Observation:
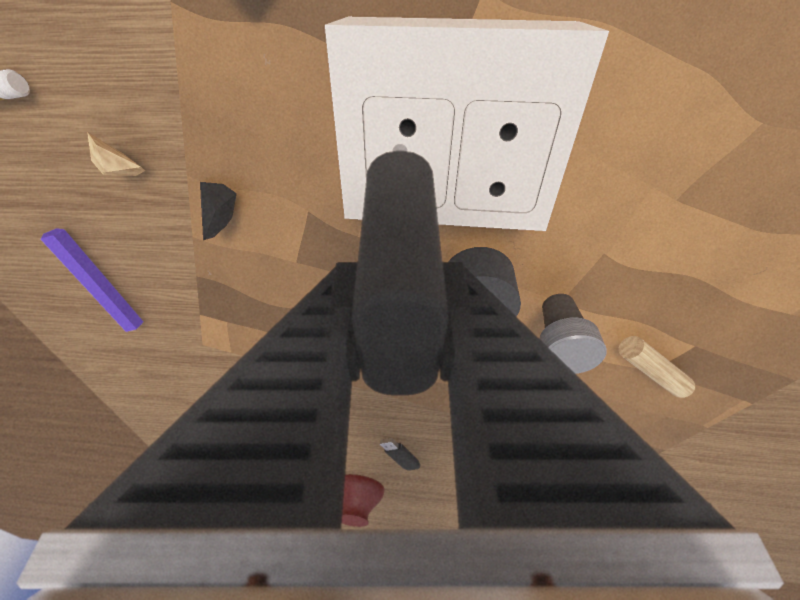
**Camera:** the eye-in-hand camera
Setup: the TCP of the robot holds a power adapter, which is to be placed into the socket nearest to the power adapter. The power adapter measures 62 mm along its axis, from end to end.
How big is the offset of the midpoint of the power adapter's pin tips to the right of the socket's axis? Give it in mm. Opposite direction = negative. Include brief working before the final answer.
Tip at [400, 179], socket at [407, 157]
Gap along the axis ≈ 16.8 mm
Pushed straight in, it lands at [405, 159]
Its miss has a component of 1.2 px to the left
Scale that way ≈ 2.94 px/mm
Offset = 1.2 / 2.94 = 0.4 mm
So: -0.4
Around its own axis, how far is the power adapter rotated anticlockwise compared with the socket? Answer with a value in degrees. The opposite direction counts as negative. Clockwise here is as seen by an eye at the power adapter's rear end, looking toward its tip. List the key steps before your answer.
Across its tip, its midline runs from [393, 179] to [406, 179]
Matched to the socket, that would run from [393, 179] to [406, 179]
So it's rolled about 0°
So: 0
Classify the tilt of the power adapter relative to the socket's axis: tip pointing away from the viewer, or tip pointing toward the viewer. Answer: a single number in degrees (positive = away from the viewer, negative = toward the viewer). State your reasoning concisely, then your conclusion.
If it were straight, the power adapter would be seen about 24° from end-on
It's seen about 33° from end-on
Its rear end leans 33 - 24 = 9° away from the viewer, so its tip points toward the viewer
So: -9
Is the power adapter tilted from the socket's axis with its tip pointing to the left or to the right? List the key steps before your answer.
Tip at [400, 179]
50 mm back along its center line: [400, 308]
If it were straight, that would be at [373, 279]
The difference has a component of 33.6 px to the right
At about 4.69 px/mm, that's 33.6 / 4.69 = 7.2 mm
Its rear end leans asin(7.2 / 50) = 8° that way, so its tip points to the left
So: left
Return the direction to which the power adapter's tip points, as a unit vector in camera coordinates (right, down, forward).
[0.00, -0.78, 0.63]
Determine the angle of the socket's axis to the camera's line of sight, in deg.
21
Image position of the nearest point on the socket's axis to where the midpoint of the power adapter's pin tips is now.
[401, 177]
